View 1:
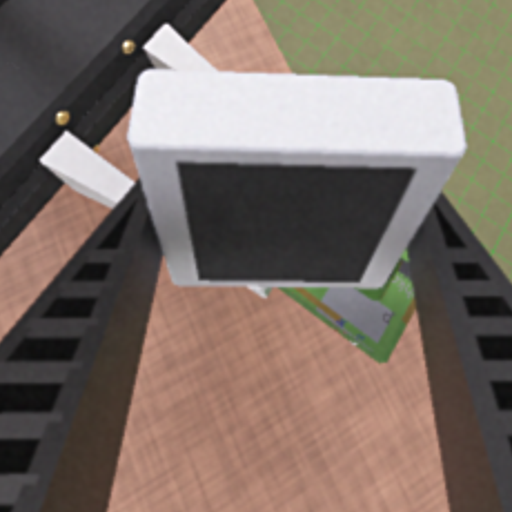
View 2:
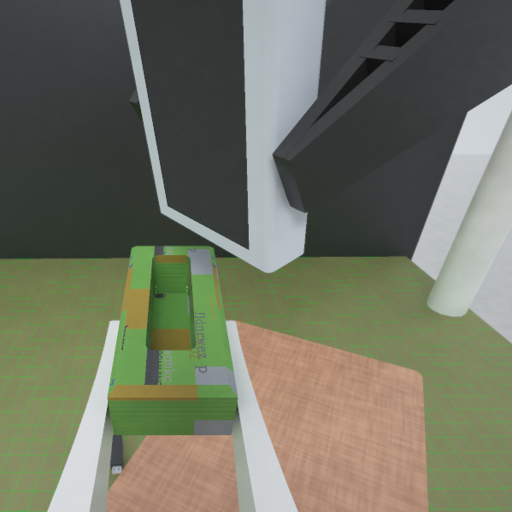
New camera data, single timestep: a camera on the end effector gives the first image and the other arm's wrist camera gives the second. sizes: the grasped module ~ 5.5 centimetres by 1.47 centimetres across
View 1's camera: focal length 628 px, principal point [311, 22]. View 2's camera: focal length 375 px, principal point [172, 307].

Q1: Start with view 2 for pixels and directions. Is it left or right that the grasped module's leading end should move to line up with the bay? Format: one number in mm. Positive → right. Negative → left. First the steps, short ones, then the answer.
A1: Leading end at [223, 230], bay at [171, 295]
Gap along the axis ≈ 27.0 mm
Pushed straight in, it lands at [216, 296]
Its miss has a component of 45.6 px right
Scale that way ≈ 2.71 px/mm
Offset = 45.6 / 2.71 = 16.8 mm
Answer: -16.8

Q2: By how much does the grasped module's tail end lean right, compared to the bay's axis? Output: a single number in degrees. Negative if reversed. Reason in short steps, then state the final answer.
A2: Leading end at [223, 230]
50 mm back along its center line: [208, 45]
If it were straight, that would be at [240, 41]
The difference has a component of 32.3 px left
At about 4.24 px/mm, that's 32.3 / 4.24 = 7.6 mm
Its tail end leans asin(7.6 / 50) = 9° that way, so its leading end points right
Answer: -9

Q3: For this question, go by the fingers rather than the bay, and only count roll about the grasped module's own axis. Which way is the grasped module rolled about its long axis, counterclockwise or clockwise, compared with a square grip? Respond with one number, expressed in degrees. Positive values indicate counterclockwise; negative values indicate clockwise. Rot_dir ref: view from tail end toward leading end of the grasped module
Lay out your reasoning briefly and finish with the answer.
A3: Across its leading end, its midline runs from [206, 238] to [238, 221]
Square in the fingers, that would run from [206, 238] to [239, 221]
So it's rolled about 0°
Answer: 0

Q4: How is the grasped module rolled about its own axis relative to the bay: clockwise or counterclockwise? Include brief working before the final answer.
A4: Across its leading end, its midline runs from [206, 238] to [238, 221]
Matched to the bay, that would run from [202, 233] to [244, 227]
So it's rolled about 34° counterclockwise
Answer: Counterclockwise

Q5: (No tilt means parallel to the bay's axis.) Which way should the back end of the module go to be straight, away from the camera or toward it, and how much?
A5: Away from the camera, 3 degrees.

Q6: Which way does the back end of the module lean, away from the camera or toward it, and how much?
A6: Toward the camera, 3 degrees.

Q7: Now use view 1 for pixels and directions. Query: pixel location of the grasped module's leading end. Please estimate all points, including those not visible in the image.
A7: [279, 258]

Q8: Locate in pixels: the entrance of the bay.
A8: [314, 226]

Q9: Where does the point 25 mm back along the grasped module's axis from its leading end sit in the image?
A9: [284, 223]

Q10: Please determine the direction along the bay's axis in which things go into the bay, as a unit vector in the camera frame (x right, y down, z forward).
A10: [-0.03, 0.49, 0.87]

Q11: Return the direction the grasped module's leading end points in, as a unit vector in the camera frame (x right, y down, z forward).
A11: [-0.08, 0.61, 0.78]

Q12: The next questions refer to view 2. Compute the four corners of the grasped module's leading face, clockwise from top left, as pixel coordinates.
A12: [160, 212], [190, 198], [304, 253], [268, 274]

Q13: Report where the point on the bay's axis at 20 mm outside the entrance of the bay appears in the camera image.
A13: [170, 248]

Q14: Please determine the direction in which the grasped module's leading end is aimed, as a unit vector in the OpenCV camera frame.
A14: [0.16, 0.74, 0.65]

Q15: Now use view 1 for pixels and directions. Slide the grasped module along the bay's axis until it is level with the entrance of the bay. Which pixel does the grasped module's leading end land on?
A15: [281, 273]
